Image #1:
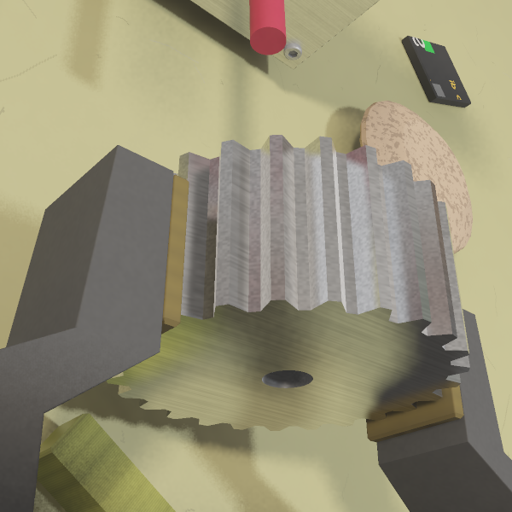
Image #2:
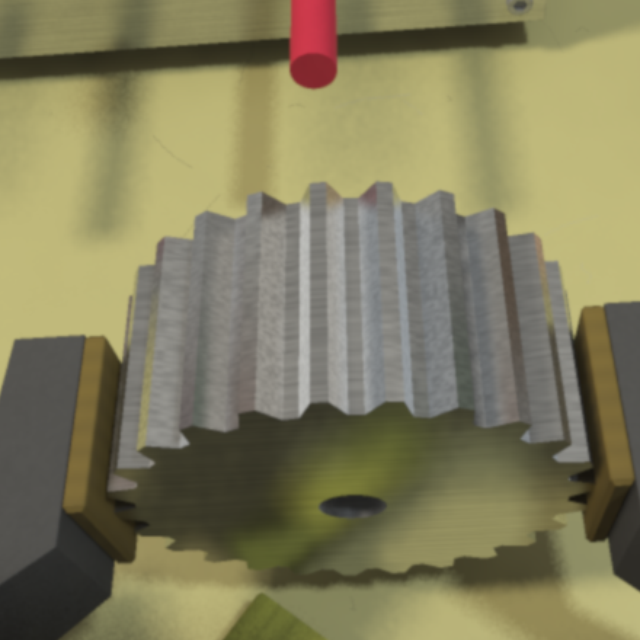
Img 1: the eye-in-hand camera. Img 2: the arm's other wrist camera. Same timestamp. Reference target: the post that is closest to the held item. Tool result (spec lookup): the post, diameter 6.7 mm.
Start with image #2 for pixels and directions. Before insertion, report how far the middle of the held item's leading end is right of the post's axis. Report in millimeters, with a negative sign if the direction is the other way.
+4
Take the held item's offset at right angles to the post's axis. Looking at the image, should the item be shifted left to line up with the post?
Yes
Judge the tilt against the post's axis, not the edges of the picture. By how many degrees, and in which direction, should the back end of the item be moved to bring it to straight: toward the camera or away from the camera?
2°, toward the camera
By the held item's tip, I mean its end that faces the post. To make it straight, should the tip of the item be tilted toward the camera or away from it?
The tip should be tilted 2° away from the camera.
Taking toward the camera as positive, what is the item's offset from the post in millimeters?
-2 mm
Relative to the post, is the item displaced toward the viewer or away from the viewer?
Away from the viewer
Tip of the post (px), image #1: (268,41)
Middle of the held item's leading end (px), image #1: (284,237)
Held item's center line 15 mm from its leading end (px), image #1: (286,323)
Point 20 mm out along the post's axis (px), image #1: (271,123)
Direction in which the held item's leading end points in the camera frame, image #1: [-0.02, -0.86, 0.50]
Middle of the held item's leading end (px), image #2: (348,318)
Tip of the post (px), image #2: (313,71)
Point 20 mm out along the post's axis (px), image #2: (313,179)
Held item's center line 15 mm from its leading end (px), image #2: (351,432)
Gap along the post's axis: 40 mm
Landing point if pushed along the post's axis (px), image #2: (343,80)
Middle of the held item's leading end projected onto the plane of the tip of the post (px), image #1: (276,58)
